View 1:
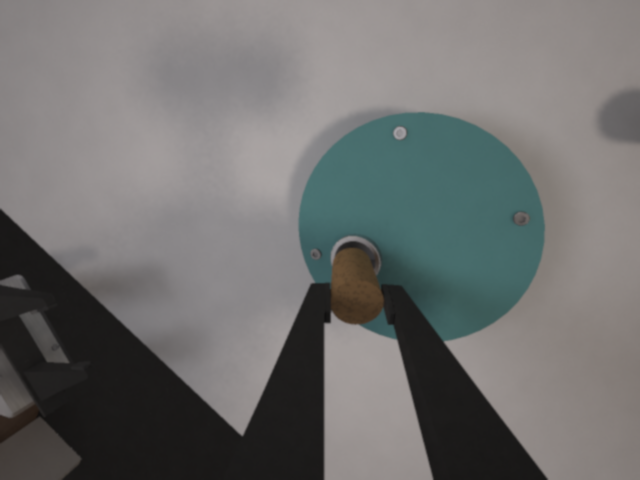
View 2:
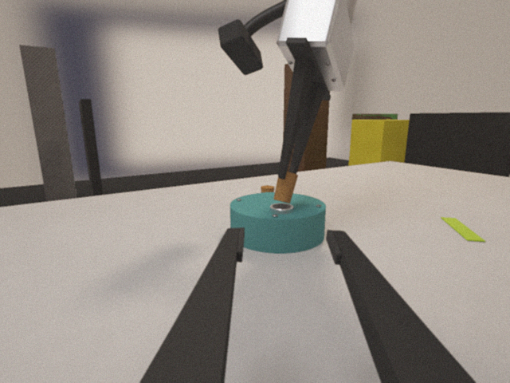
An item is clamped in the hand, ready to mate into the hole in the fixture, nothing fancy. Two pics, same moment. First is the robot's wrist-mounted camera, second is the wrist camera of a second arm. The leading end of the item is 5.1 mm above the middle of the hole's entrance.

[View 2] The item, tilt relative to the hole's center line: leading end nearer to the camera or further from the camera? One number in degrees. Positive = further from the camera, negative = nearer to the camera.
-17

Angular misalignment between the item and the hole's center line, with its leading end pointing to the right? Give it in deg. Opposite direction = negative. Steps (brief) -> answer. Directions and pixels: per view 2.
Leading end at (281, 201)
30 mm back along its center line: (288, 173)
If it were straight, that would be at (282, 172)
The difference has a component of 6.5 px to the right
At about 0.99 px/mm, that's 6.5 / 0.99 = 6.6 mm
Its back end leans asin(6.6 / 30) = 13° that way, so its leading end points to the left
So: -13

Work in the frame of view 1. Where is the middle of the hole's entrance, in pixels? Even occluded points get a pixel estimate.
(354, 261)

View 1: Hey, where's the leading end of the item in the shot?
(351, 264)

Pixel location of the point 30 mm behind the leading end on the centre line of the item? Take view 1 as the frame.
(357, 303)

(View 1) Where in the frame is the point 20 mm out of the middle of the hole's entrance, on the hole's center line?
(341, 277)

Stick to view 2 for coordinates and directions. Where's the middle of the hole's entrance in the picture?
(281, 206)

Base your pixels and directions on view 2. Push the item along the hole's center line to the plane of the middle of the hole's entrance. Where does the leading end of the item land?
(281, 206)

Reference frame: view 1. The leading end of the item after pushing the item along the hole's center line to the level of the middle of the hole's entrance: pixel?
(354, 261)

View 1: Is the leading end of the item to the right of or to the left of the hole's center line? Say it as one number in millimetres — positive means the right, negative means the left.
0.0
